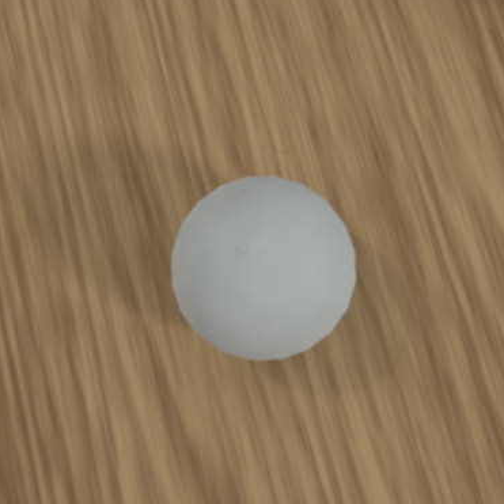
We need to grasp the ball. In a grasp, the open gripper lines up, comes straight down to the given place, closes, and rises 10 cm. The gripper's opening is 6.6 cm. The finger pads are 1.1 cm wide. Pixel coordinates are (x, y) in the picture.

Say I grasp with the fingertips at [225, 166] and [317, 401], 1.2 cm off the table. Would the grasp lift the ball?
Yes
